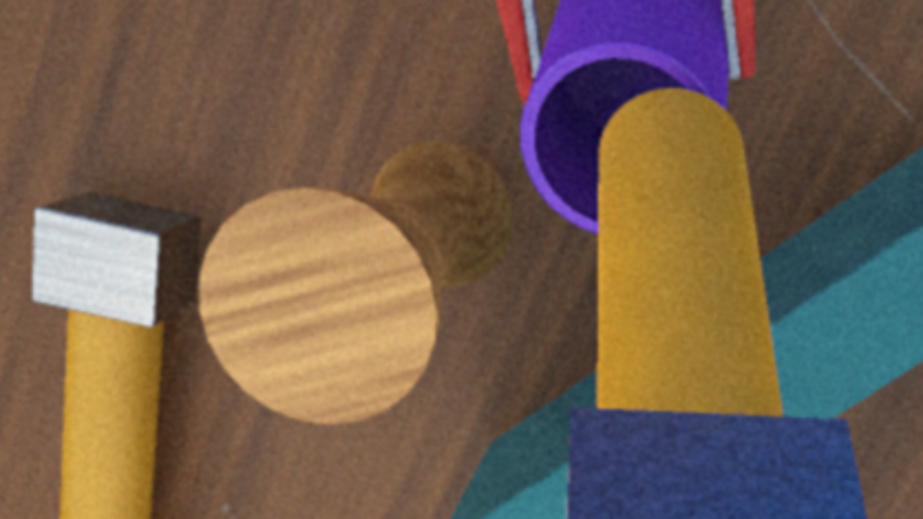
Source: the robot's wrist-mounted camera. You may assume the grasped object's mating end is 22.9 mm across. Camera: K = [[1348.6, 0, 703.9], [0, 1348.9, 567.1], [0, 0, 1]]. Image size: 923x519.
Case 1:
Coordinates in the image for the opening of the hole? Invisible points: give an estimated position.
(622,146)

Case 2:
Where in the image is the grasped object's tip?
(671,157)

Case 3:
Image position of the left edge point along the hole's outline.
(534,130)

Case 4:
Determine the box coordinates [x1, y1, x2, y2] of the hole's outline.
[534, 57, 710, 227]

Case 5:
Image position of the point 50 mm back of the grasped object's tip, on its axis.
(684,345)

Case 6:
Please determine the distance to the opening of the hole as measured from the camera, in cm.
22.4 cm

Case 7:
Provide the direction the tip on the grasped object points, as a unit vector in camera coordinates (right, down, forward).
[-0.05, -0.71, 0.70]

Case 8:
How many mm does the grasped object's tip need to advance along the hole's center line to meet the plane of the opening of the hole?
2 mm

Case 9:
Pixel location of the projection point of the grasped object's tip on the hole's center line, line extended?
(621,151)

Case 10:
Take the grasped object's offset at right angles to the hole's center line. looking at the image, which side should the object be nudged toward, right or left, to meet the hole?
left

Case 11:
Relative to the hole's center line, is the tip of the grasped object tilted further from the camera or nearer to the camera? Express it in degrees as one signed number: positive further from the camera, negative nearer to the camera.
-3

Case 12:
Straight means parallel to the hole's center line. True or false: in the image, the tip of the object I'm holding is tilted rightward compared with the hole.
False

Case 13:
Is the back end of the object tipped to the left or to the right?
right
